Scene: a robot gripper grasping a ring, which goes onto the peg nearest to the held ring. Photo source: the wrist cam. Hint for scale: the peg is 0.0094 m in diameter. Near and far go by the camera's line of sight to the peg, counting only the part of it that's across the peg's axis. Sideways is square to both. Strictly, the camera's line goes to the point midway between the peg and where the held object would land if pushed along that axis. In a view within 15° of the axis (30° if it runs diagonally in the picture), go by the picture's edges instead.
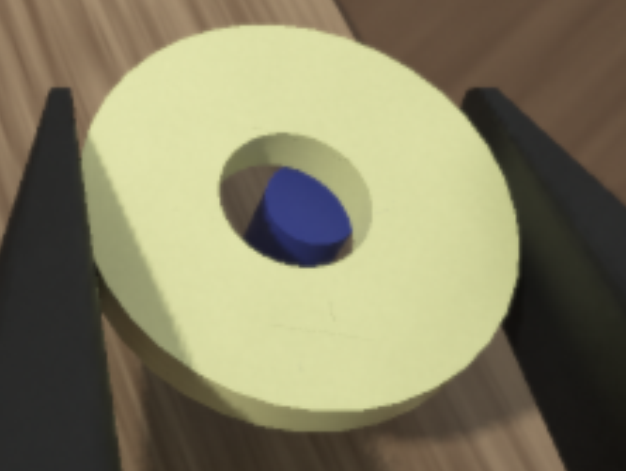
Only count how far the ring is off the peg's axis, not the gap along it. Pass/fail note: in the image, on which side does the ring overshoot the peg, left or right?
Left
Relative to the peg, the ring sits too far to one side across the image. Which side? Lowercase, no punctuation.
left
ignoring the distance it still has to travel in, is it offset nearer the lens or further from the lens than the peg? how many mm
nearer the lens, 5.1 mm
